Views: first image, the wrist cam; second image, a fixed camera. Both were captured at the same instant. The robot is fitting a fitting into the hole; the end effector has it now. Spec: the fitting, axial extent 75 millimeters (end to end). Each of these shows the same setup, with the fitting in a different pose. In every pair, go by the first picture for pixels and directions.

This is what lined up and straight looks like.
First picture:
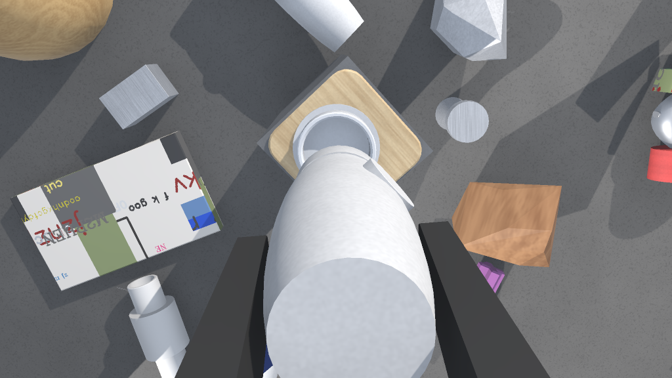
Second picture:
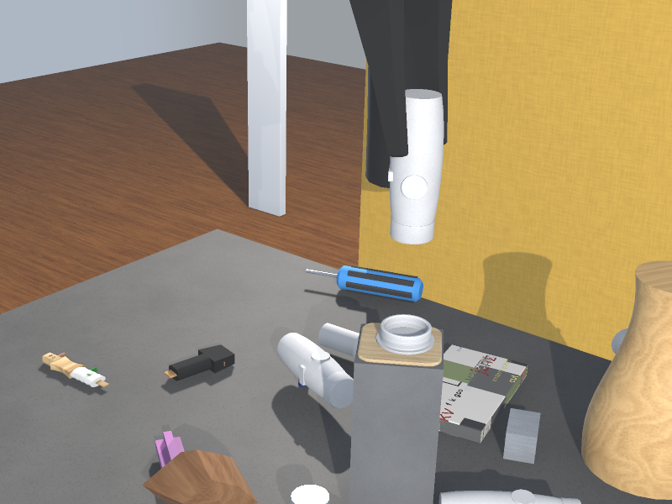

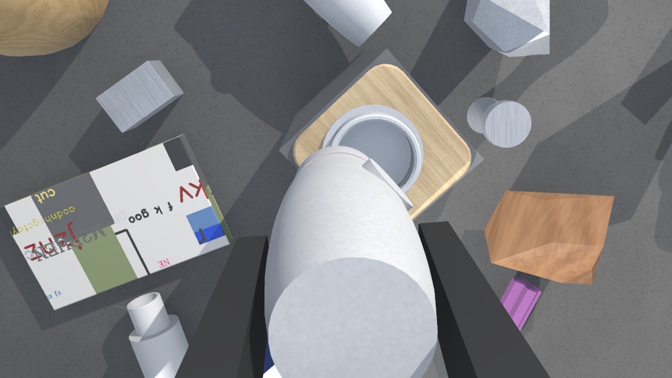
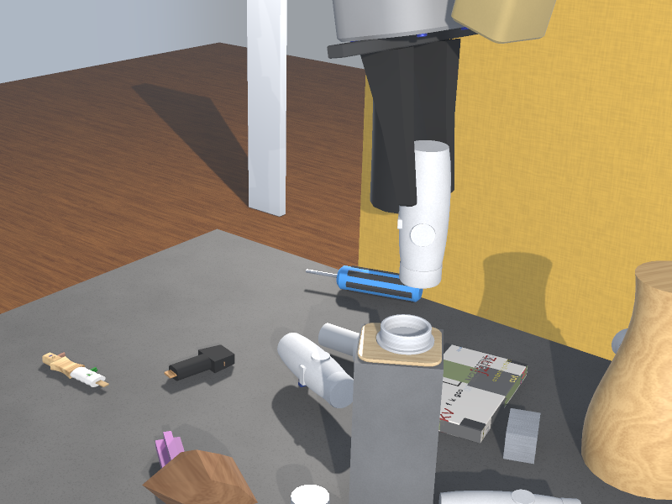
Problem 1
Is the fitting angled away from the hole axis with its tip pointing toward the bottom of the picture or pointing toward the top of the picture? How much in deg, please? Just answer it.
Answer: down, 0.1°
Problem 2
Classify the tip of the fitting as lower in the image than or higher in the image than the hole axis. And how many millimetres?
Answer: lower, 2.6 mm
